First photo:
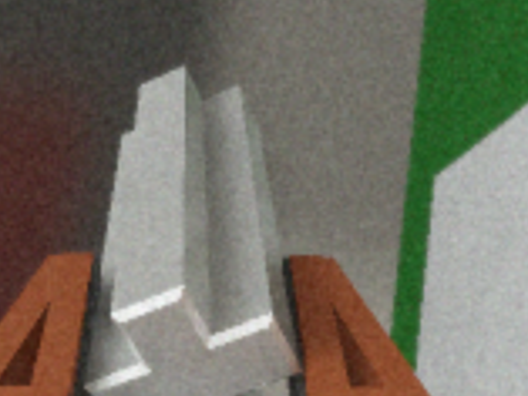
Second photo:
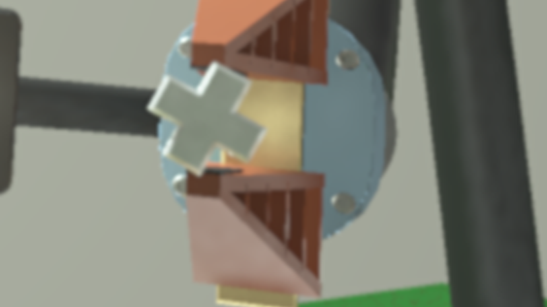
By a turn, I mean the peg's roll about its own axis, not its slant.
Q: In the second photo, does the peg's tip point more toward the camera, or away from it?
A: Toward

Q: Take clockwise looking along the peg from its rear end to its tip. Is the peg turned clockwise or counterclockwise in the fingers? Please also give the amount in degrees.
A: Counterclockwise, 25 degrees
